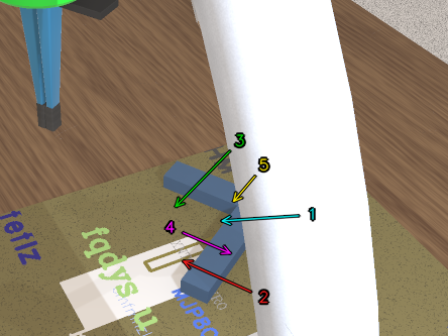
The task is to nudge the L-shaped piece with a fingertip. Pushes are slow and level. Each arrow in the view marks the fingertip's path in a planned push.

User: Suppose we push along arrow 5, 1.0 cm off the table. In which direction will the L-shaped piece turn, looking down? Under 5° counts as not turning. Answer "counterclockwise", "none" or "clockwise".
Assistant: none
